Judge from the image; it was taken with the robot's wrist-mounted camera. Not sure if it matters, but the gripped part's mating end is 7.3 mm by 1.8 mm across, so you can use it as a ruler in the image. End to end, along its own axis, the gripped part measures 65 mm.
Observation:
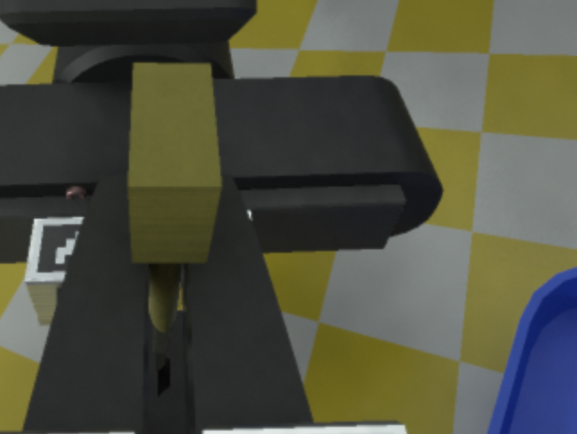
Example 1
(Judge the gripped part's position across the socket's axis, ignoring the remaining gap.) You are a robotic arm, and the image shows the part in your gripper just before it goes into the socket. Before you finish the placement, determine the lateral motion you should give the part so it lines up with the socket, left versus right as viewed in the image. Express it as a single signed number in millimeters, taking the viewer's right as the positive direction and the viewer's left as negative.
+0.6 mm
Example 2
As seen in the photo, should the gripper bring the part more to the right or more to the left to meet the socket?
It should bring it more to the right.
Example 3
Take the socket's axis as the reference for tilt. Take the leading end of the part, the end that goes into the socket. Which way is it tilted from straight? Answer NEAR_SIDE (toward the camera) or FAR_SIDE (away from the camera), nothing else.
FAR_SIDE
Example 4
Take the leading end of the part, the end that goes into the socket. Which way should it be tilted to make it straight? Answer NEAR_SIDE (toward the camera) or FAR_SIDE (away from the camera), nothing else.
NEAR_SIDE
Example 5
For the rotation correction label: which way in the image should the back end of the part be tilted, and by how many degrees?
Left, 2°
